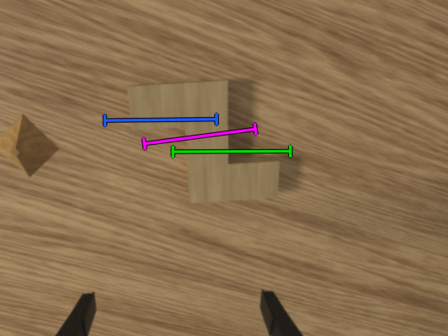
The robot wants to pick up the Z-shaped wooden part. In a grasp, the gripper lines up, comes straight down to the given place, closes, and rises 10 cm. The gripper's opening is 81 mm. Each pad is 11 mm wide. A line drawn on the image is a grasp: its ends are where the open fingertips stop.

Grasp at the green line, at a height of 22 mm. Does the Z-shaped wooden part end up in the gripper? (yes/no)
no
